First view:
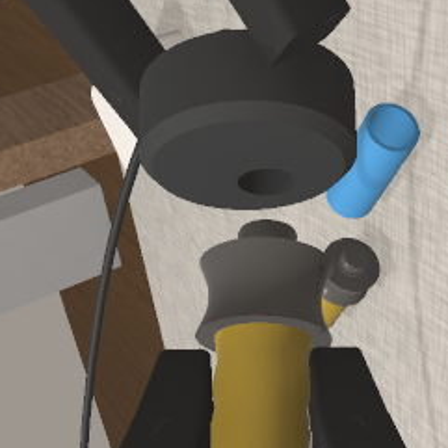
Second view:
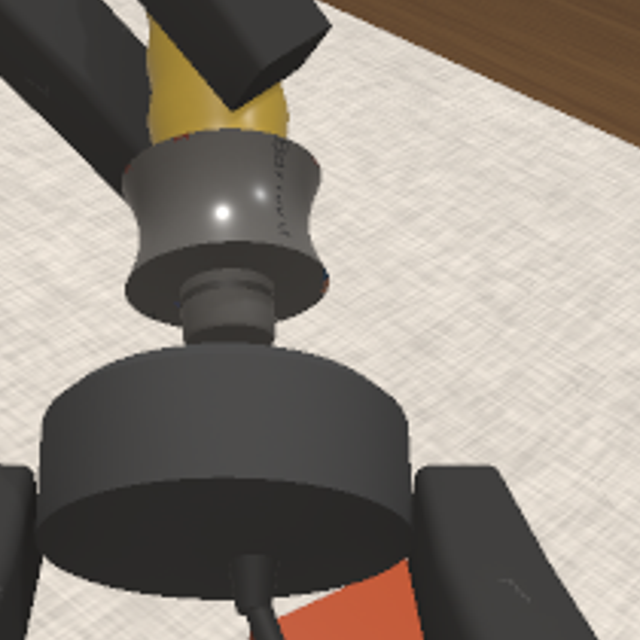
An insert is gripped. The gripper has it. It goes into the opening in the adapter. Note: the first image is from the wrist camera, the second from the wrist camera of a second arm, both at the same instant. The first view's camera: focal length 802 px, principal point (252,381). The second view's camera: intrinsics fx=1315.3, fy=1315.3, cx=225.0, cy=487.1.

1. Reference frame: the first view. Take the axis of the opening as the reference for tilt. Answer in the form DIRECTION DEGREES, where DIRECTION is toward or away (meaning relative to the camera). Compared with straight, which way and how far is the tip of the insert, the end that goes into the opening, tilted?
away 4
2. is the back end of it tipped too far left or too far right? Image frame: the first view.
left
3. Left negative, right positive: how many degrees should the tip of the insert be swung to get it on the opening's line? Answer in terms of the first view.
-3°
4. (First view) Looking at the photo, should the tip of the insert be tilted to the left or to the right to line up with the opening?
To the left.
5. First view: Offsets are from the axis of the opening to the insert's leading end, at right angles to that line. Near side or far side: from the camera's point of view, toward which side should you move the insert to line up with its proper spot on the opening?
Far side
